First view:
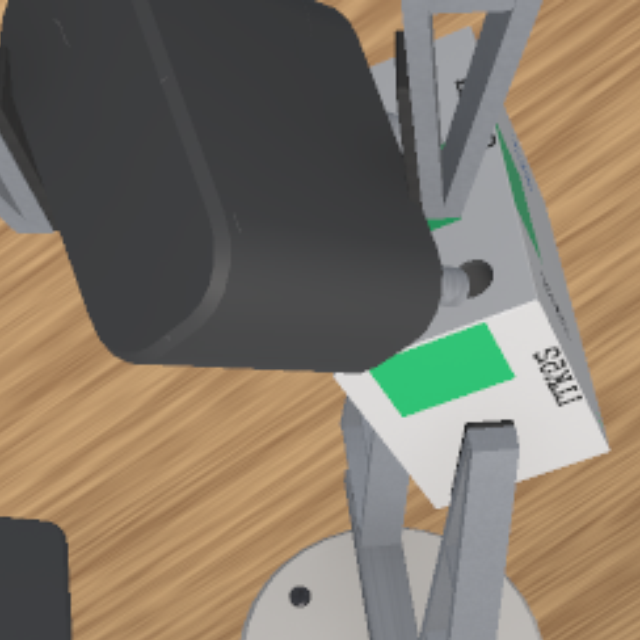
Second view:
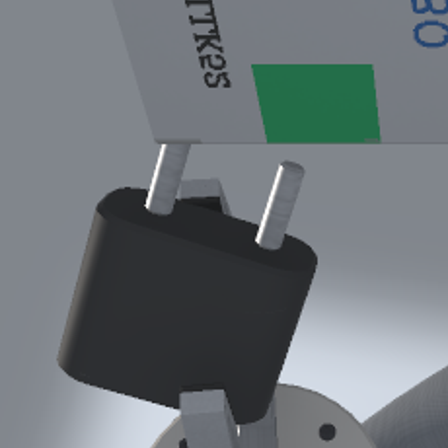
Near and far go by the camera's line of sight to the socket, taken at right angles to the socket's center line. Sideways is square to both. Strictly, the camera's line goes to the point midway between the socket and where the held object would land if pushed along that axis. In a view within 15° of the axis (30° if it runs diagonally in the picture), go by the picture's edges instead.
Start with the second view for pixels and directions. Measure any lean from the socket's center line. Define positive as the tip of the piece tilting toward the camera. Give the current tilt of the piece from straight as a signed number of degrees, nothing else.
-18
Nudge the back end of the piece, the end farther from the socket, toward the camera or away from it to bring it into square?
Away from it
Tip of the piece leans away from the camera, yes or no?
Yes
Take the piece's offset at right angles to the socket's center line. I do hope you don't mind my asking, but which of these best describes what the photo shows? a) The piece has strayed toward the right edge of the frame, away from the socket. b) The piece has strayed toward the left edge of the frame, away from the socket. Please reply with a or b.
b
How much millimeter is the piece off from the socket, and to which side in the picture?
10.8 mm to the left
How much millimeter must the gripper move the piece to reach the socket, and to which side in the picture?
10.8 mm to the right
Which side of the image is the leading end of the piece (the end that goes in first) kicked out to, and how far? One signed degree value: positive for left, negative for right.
-27°
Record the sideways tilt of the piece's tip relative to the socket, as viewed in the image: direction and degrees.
Right, 27°
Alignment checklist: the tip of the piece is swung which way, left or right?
right
